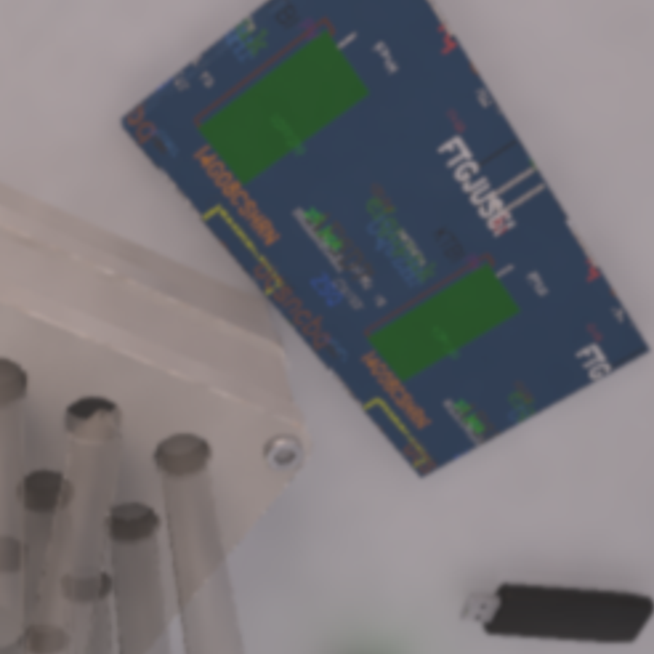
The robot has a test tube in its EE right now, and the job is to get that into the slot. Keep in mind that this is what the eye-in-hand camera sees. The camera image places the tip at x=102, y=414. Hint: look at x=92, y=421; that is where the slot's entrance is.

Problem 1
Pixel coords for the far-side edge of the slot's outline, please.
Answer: x=94, y=442
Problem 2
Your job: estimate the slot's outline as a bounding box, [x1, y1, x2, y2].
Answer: [64, 398, 120, 442]
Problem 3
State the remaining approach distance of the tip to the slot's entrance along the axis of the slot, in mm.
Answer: 1 mm
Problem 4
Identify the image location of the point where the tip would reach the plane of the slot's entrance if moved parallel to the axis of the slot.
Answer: x=102, y=409
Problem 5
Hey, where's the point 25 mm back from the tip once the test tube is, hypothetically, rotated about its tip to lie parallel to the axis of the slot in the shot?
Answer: x=112, y=518
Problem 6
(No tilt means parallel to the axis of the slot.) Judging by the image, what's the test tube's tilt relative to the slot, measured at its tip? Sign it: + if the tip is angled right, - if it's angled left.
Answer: 9.7°
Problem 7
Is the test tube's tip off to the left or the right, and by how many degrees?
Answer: The right, 9.7°
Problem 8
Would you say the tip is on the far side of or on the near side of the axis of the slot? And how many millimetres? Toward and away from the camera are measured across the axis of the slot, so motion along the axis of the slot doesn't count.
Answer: 2 mm to the near side
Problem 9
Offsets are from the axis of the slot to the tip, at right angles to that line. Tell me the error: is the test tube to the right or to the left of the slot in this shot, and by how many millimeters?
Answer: To the right, 2 millimeters
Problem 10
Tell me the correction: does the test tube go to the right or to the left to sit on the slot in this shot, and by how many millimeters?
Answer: To the left, 2 millimeters
